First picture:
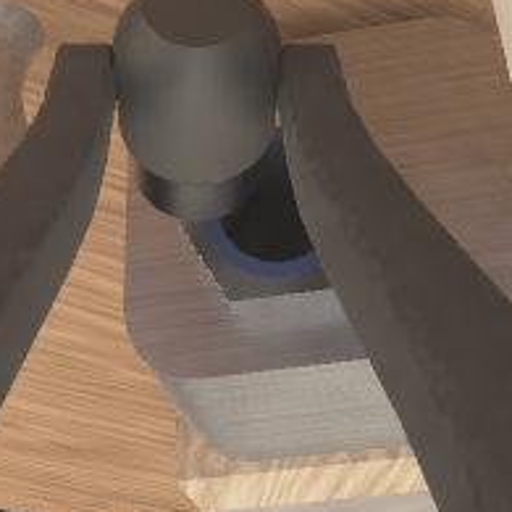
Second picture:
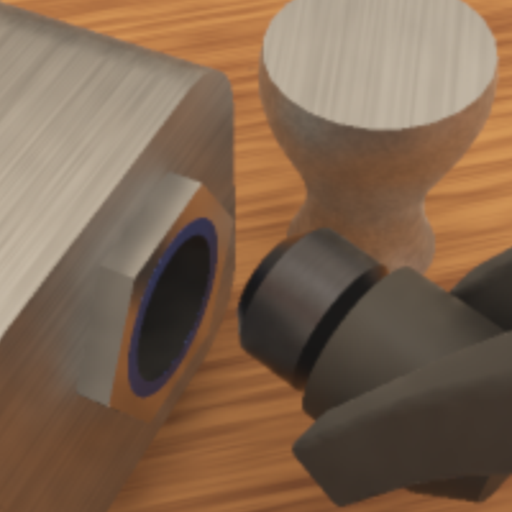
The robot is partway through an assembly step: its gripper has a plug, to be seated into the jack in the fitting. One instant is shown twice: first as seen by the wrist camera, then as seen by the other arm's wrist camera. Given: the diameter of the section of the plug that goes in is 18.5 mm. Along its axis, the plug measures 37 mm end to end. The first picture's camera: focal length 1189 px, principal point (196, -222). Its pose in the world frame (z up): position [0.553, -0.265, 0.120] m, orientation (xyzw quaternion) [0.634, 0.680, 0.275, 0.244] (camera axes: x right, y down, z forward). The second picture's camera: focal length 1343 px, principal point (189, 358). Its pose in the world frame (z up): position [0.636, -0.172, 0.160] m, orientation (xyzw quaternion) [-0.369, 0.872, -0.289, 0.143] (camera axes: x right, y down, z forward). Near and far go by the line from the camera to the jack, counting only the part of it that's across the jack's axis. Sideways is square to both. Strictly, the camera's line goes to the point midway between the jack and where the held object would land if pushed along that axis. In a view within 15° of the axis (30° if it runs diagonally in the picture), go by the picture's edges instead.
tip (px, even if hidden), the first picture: (196, 173)
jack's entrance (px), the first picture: (280, 198)
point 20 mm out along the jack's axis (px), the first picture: (249, 129)
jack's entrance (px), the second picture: (174, 308)
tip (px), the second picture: (271, 278)
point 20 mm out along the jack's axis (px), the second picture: (325, 366)
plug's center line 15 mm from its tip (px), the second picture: (366, 346)
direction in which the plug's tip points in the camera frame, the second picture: [-0.74, -0.57, 0.36]
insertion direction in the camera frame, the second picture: [-0.89, -0.35, 0.31]
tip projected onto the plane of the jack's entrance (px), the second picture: (214, 257)
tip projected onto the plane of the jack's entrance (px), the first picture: (210, 199)
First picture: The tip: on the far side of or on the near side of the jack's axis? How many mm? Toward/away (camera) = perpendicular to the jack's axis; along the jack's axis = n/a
far side, 5.1 mm
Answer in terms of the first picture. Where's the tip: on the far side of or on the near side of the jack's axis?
far side
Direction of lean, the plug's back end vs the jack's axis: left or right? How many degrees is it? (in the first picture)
right, 15°
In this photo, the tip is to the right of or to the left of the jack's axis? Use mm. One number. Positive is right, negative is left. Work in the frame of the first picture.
-9.3
